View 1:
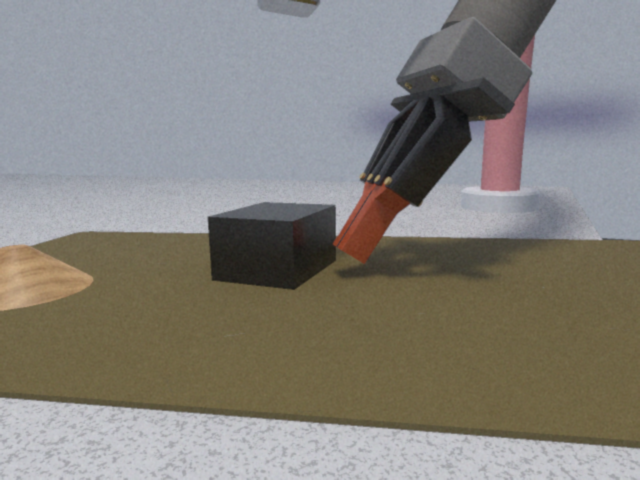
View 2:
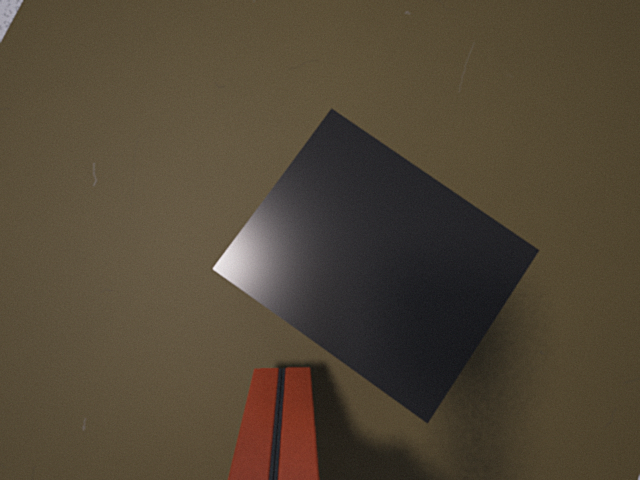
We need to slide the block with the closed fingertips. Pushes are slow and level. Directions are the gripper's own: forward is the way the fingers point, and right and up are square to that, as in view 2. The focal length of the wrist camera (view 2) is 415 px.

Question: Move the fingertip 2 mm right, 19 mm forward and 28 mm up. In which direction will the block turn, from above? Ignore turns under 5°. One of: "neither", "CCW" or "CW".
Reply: CW

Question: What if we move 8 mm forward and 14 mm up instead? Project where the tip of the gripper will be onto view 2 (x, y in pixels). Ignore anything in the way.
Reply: [282, 335]

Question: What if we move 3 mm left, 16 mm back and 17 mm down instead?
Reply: [274, 470]

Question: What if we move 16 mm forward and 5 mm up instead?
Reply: [285, 343]
